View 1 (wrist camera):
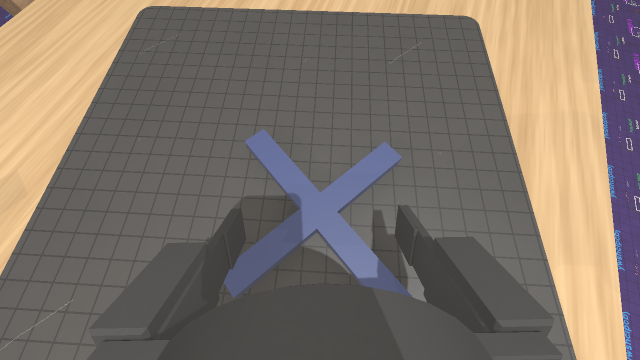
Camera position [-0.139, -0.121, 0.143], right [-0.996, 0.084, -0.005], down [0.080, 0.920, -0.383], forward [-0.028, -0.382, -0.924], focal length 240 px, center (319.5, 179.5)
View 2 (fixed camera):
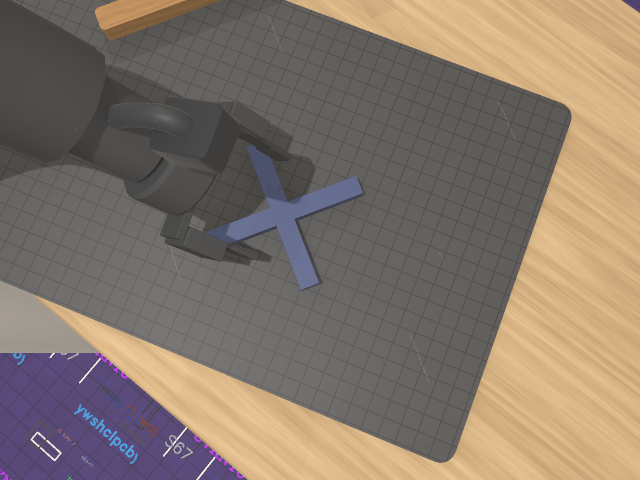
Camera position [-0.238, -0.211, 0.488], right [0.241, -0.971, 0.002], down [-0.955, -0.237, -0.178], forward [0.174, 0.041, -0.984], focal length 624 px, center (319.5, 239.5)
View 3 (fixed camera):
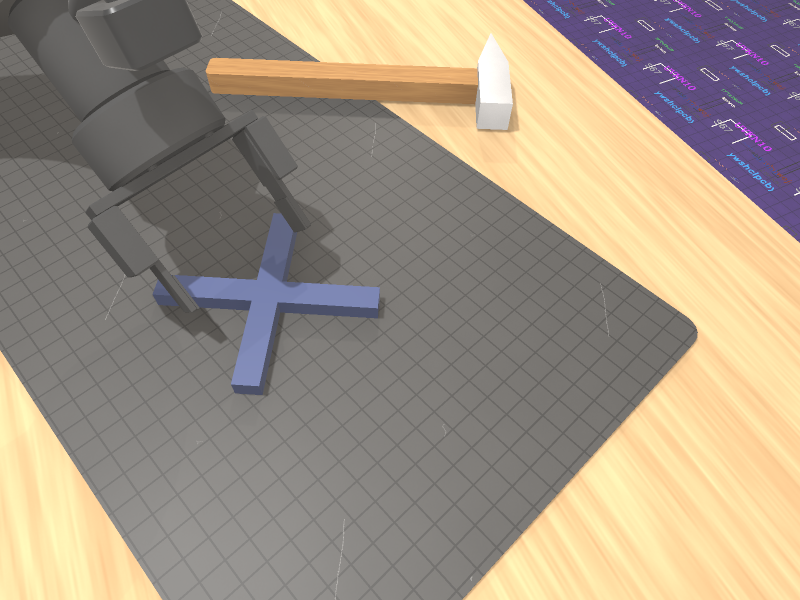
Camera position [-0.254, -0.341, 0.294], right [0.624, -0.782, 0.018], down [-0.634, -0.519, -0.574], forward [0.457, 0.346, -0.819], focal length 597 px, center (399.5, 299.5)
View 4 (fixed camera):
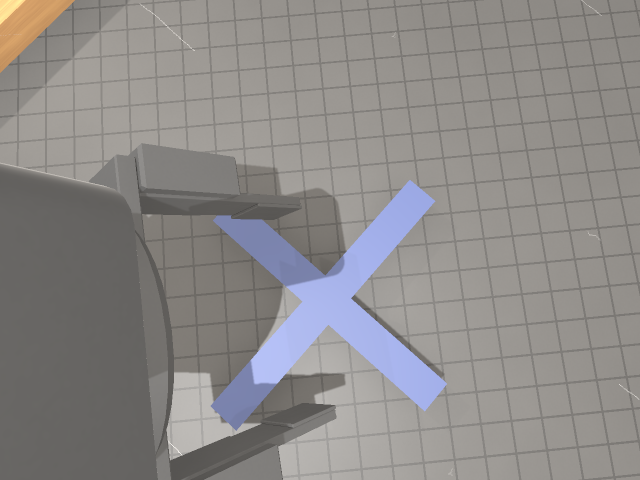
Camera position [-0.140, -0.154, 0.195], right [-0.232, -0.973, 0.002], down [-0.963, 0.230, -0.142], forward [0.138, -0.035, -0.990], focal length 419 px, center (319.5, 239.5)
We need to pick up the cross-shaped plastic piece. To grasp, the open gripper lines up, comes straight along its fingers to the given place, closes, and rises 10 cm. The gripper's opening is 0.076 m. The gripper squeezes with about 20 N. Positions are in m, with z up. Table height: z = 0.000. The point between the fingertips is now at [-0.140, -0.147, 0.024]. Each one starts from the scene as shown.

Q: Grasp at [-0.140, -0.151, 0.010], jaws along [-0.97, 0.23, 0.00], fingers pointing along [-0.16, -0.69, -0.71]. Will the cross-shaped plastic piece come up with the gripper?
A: No

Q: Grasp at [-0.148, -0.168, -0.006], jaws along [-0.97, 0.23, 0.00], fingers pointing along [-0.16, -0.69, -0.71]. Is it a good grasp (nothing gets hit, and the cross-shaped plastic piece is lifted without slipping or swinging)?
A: No.

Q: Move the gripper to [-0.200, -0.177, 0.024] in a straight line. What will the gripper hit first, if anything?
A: Nothing

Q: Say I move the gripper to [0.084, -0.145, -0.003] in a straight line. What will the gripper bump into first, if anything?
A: The cross-shaped plastic piece

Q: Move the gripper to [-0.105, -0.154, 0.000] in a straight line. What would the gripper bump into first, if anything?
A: The cross-shaped plastic piece
